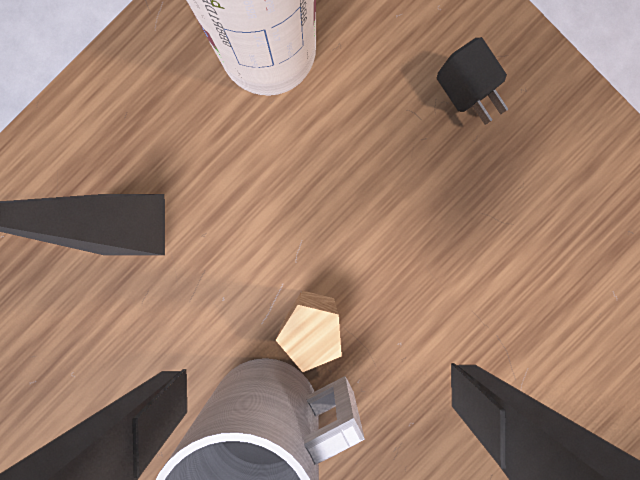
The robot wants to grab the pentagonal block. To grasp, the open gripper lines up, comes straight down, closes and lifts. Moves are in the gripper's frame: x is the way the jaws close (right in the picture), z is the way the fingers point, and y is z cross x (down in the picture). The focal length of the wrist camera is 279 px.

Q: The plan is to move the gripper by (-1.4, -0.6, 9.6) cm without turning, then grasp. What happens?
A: It's held firmly, and lifts cleanly.

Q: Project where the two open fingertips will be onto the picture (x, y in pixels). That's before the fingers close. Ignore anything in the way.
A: (230, 307) and (365, 305)

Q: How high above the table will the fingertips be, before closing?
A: 0.5 cm
